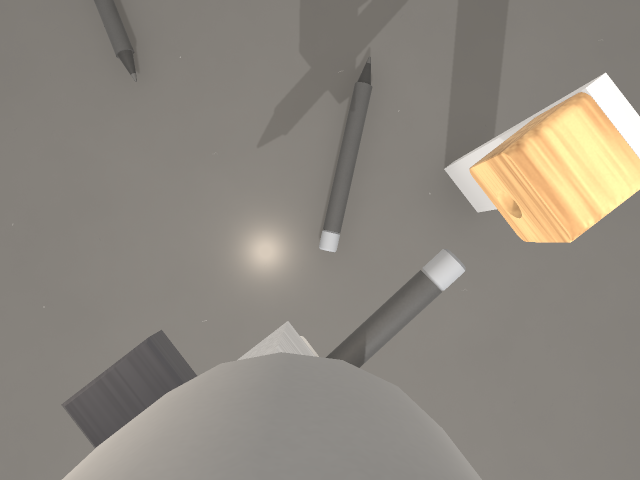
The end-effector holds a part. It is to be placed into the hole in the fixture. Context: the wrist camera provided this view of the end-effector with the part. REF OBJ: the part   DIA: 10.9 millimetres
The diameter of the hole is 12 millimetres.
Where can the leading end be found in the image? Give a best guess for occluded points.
(456, 258)
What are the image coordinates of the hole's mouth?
(508, 204)
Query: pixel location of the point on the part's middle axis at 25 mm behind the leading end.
(404, 306)
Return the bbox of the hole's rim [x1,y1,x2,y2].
[496, 189, 521, 218]
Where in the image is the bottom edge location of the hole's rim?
(520, 217)
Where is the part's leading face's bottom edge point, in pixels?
(465, 267)
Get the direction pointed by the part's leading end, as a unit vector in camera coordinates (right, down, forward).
[0.72, -0.69, -0.08]
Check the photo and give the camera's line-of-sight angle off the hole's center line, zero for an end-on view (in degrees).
70.6
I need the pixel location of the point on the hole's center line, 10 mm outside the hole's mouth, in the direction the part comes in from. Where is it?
(484, 222)
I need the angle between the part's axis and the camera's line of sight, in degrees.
84.7
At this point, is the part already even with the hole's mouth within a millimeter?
No
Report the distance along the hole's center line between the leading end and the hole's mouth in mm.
23 mm
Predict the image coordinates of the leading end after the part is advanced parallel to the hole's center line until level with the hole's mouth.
(507, 218)
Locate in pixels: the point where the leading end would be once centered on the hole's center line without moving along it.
(454, 246)
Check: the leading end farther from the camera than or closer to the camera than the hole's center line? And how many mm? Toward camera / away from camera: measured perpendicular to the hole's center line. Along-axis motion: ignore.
10 mm farther
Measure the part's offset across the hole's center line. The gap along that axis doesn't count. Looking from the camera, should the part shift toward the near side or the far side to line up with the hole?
Near side
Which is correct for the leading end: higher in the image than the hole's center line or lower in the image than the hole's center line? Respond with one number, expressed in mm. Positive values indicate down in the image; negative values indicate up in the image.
+4
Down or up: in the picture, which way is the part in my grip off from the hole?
down
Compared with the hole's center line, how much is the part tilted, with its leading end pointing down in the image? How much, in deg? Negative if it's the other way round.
-5.0
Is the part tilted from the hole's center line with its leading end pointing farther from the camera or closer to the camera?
Closer
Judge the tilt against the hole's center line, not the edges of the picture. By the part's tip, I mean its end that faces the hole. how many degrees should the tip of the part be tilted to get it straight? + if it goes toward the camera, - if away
-5.8°
